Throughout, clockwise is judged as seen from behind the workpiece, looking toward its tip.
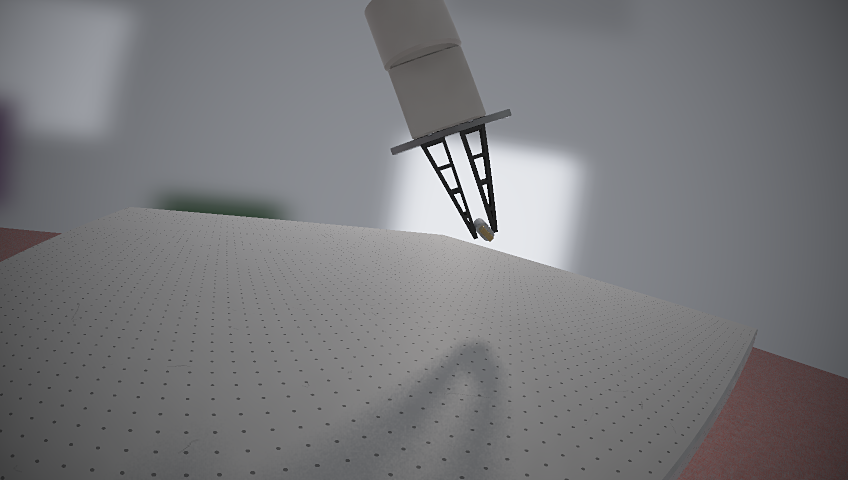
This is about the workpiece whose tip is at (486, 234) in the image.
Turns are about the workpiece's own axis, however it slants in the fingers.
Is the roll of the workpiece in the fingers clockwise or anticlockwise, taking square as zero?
Clockwise

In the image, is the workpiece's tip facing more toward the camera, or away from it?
Toward
